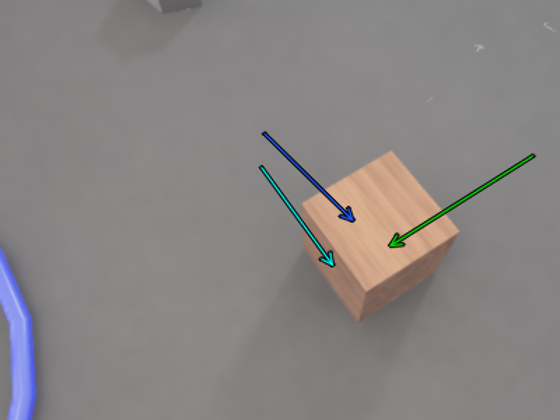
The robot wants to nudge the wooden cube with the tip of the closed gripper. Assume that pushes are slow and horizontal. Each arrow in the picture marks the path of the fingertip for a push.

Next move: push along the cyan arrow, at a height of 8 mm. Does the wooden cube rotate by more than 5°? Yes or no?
Yes
